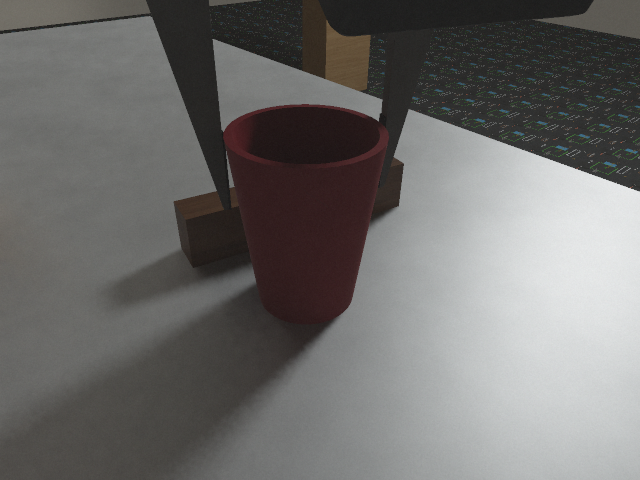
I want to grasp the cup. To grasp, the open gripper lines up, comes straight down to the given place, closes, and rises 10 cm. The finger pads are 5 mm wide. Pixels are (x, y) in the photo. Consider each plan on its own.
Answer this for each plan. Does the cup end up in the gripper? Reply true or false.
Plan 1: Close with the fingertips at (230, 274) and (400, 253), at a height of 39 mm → false
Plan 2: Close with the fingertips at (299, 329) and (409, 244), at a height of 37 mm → false
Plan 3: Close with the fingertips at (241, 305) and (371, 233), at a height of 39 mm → false
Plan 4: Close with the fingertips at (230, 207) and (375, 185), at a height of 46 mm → true
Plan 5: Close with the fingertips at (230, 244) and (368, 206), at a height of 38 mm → true
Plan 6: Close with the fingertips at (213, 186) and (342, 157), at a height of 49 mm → false
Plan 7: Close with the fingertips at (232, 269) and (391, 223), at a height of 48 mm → false
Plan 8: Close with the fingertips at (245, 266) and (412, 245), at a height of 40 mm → false
